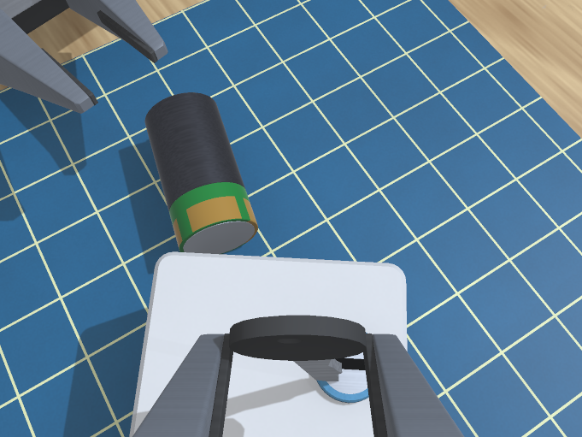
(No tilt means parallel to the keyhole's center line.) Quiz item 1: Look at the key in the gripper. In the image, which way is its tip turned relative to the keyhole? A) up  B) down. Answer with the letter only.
B
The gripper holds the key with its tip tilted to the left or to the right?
The tip is tilted to the right.
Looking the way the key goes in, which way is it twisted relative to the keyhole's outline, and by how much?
Counterclockwise, 3°
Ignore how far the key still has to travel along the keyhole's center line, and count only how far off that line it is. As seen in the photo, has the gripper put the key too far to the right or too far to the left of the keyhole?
It has put it too far to the left.
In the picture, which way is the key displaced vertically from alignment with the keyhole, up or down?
Down
